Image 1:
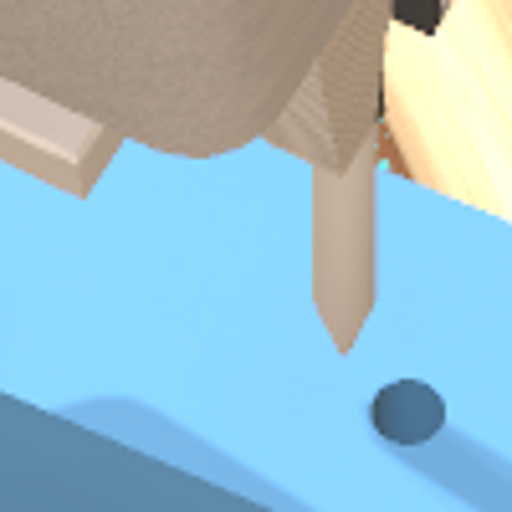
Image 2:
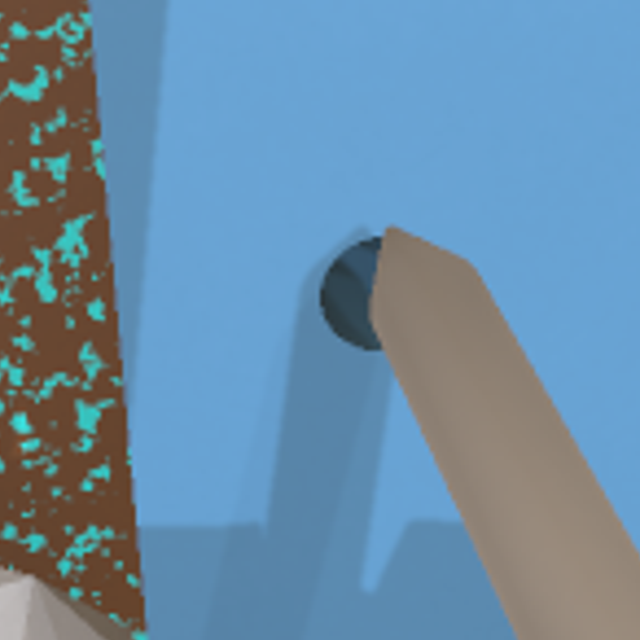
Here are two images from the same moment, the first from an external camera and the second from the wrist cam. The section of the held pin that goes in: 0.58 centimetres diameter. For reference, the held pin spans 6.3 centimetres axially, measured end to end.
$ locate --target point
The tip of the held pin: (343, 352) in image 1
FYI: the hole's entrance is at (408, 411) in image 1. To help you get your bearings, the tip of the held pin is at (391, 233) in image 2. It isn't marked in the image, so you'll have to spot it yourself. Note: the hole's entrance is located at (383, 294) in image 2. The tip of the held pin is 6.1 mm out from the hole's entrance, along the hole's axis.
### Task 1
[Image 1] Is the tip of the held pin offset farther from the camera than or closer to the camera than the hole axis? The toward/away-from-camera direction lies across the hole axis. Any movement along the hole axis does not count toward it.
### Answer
farther
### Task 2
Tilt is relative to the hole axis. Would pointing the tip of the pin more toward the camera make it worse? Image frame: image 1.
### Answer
Yes
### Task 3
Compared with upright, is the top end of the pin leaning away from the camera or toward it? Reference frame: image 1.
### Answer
away
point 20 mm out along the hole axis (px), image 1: (404, 299)
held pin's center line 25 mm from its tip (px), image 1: (344, 188)
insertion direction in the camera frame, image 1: [0.06, 0.64, 0.76]
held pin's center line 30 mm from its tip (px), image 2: (540, 522)
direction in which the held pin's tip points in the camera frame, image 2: [-0.13, -0.49, 0.86]
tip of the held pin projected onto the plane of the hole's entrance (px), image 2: (378, 186)
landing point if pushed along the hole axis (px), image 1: (345, 386)
